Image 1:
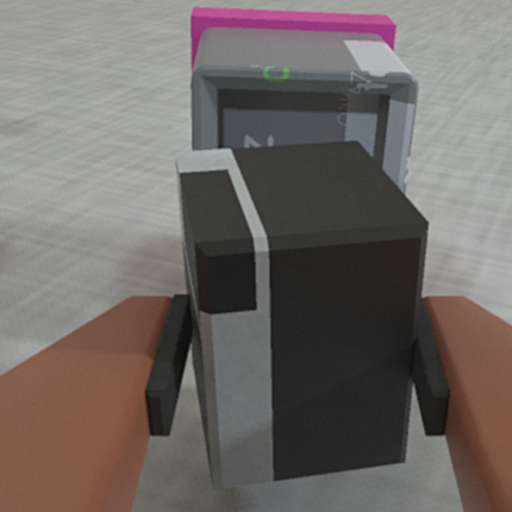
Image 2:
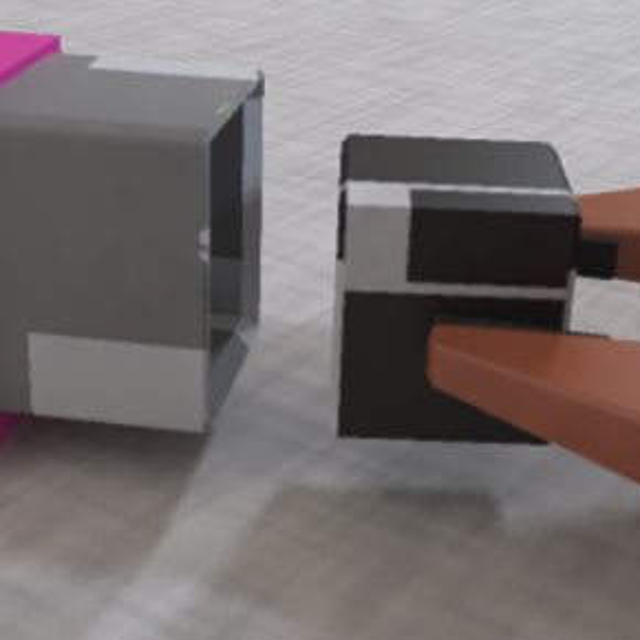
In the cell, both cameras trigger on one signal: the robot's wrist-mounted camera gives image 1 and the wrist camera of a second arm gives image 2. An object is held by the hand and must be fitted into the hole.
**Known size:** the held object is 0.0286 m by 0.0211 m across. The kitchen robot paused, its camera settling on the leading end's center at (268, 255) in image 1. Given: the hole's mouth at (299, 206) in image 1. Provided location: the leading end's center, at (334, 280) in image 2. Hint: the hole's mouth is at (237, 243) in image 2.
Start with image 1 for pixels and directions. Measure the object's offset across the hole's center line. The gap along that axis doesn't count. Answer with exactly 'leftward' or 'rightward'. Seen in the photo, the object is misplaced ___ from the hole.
leftward
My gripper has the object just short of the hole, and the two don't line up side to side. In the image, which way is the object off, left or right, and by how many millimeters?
Left, 5 mm
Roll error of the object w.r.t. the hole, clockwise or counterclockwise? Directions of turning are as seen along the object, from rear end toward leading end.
counterclockwise
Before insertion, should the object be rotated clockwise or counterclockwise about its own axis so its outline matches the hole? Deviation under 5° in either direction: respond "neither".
neither
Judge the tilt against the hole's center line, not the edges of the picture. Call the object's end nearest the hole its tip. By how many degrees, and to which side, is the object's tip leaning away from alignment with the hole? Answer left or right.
8.0 degrees, left
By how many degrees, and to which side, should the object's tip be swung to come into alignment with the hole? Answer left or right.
8.0 degrees, right
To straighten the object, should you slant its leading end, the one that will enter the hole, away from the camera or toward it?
away
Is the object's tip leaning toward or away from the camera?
It's leaning toward the camera.
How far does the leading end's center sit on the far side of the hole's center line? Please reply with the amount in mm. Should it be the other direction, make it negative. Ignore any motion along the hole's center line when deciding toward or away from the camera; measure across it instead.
1
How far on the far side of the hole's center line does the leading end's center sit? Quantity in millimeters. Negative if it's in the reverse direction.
1
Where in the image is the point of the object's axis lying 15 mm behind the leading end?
(292, 315)
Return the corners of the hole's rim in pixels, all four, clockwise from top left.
(216, 92), (393, 98), (370, 302), (217, 300)
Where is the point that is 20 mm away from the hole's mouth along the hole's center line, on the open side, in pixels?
(311, 271)
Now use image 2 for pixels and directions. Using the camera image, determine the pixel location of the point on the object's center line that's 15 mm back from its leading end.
(464, 286)
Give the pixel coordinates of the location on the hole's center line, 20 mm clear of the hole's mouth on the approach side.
(403, 258)
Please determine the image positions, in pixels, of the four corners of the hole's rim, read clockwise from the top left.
(259, 96), (256, 317), (213, 401), (214, 152)
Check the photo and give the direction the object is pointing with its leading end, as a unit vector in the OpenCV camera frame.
[-1.00, -0.04, -0.02]
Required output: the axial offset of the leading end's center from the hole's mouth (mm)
13 mm
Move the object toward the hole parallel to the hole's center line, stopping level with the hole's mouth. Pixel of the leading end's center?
(228, 270)
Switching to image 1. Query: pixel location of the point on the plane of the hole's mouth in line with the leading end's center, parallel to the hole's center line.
(265, 216)
